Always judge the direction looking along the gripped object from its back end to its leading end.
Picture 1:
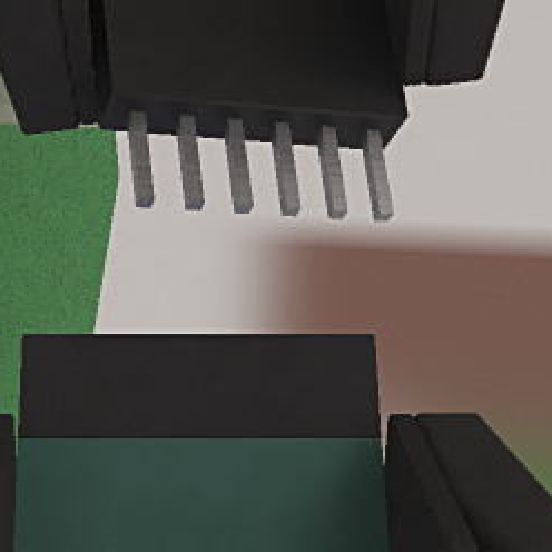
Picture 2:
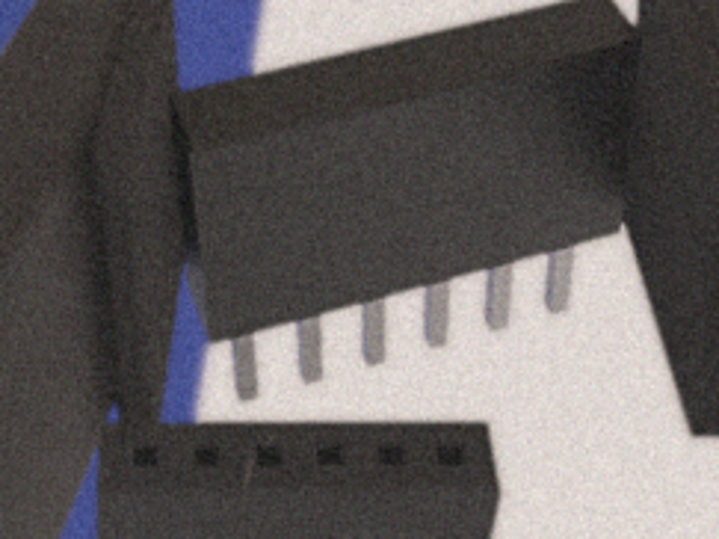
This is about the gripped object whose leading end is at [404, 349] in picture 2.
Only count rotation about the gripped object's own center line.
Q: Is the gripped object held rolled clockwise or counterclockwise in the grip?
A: counterclockwise
